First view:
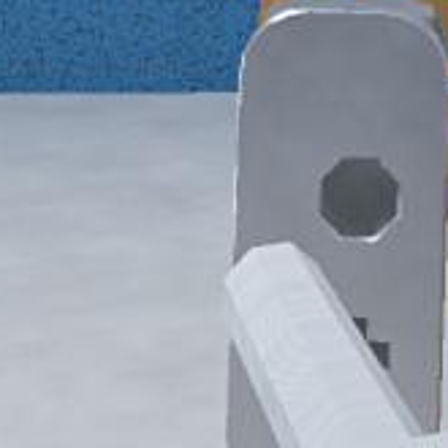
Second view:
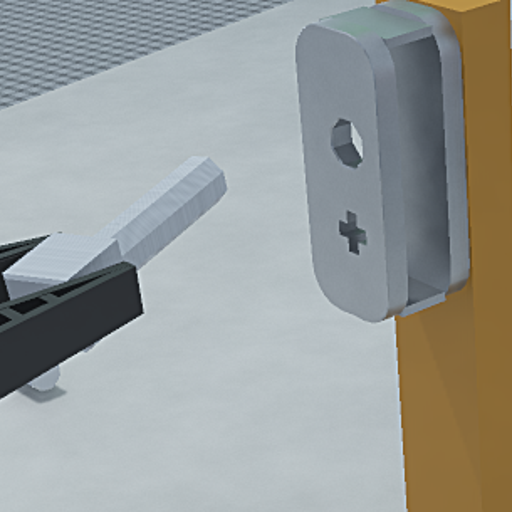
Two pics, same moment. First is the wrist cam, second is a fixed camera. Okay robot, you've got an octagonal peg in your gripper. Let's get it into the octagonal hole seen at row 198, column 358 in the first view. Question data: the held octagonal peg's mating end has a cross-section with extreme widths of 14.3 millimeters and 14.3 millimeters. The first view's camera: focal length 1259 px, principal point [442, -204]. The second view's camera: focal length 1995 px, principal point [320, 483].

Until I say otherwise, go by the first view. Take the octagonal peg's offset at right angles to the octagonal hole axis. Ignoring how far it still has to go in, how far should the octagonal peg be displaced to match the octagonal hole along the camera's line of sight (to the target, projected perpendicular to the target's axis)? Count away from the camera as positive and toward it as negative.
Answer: -3.3 mm

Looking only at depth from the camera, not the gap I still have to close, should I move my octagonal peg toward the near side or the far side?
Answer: Toward the near side.

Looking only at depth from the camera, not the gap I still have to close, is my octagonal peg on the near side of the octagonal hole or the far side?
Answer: It's on the far side.

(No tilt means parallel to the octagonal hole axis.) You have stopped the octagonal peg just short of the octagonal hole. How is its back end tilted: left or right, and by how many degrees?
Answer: Right, 23°

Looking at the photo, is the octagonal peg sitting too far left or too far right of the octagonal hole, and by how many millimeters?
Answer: Too far left, 10.1 mm

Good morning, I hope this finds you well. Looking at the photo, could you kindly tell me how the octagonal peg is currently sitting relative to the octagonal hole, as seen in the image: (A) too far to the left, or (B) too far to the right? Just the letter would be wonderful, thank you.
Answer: A
